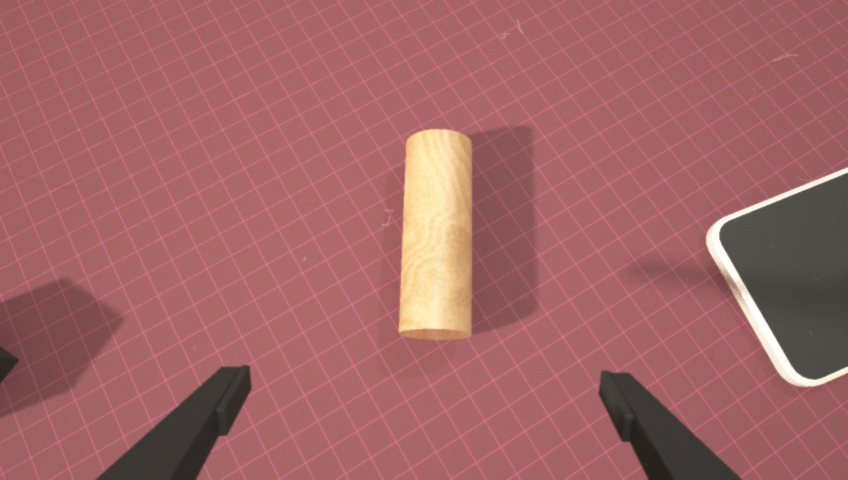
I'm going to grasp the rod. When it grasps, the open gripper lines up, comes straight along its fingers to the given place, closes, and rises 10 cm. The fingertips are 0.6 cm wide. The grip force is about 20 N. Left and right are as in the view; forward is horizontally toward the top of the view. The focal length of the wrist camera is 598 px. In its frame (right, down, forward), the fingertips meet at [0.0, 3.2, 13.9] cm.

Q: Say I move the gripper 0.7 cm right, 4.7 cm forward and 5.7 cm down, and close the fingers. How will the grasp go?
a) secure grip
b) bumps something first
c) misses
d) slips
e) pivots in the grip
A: c
